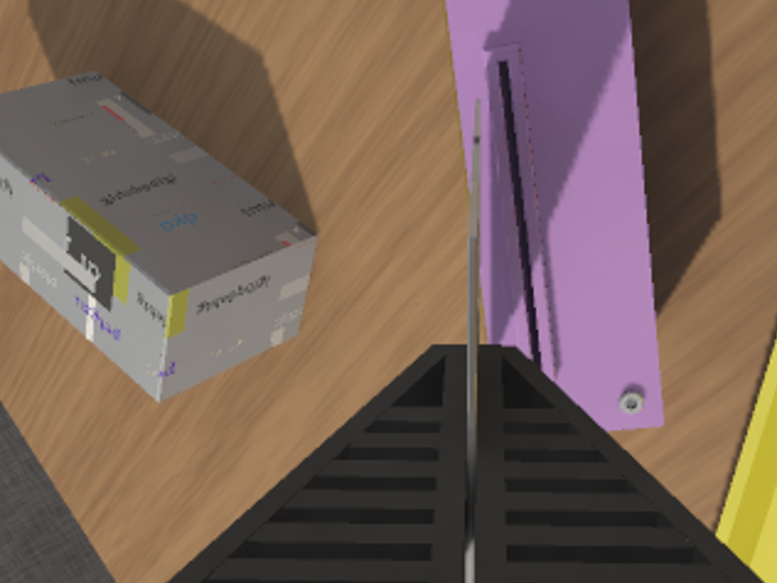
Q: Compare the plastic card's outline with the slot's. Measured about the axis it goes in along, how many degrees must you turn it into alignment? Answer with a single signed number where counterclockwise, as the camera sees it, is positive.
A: +7 degrees

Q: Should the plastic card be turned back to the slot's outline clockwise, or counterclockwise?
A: counterclockwise

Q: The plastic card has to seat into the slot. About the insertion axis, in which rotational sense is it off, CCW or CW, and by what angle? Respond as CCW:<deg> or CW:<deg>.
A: CW:7

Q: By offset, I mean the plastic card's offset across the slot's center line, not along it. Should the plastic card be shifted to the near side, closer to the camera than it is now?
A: Yes

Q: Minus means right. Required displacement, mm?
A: -7.2 mm

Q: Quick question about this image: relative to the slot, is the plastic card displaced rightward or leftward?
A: It's displaced leftward.

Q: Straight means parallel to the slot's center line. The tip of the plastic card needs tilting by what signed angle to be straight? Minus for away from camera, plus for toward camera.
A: +2°

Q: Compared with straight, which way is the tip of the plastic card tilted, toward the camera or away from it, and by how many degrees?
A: Away from the camera, 2°

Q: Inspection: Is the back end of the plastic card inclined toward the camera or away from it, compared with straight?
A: The back end is inclined 2° toward the camera.
